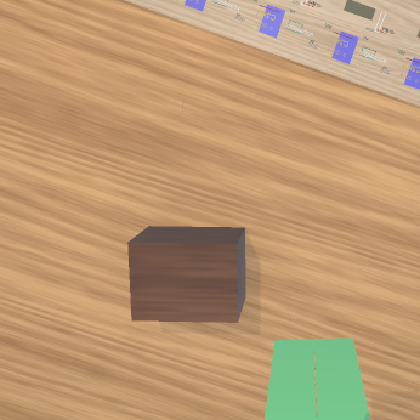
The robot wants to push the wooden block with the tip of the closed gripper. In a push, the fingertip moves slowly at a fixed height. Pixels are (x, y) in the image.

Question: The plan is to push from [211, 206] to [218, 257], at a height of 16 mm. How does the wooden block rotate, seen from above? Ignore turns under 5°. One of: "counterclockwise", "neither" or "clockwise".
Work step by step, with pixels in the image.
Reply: In the image, it goes mostly down.
The center of mass is at [191, 271].
The push's line passes right of the center of mass.
Pushing down, right of the center of mass, turns it clockwise.
Answer: clockwise
